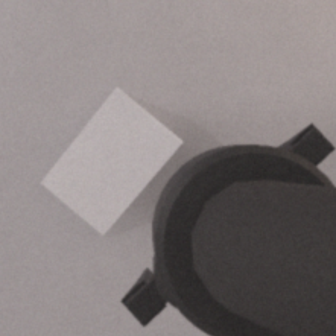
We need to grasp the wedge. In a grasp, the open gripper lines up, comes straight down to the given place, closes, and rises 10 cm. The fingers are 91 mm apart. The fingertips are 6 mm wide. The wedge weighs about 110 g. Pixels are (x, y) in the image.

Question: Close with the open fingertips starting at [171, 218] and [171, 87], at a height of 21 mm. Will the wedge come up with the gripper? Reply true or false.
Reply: false
